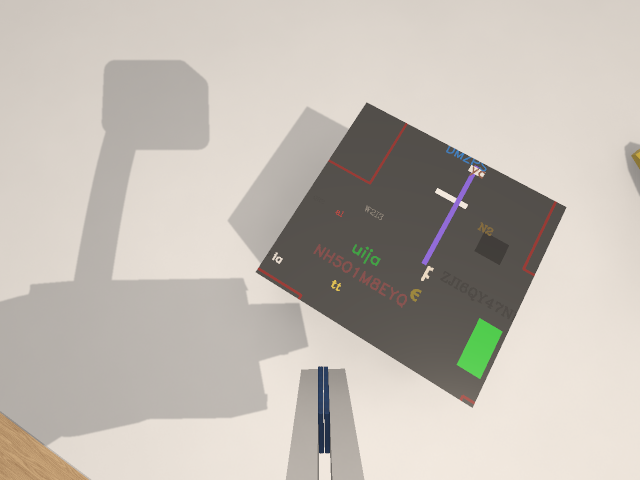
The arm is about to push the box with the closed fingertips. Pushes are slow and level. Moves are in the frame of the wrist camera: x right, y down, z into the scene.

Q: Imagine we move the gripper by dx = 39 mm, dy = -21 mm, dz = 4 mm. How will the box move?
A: It slides, and turns counterclockwise by about 25° (seen from above).

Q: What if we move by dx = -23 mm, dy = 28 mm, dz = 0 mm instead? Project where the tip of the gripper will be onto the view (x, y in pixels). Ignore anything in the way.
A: (259, 461)

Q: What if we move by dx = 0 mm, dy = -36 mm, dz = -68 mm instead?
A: (327, 350)

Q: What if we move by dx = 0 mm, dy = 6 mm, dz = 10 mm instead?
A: (323, 388)
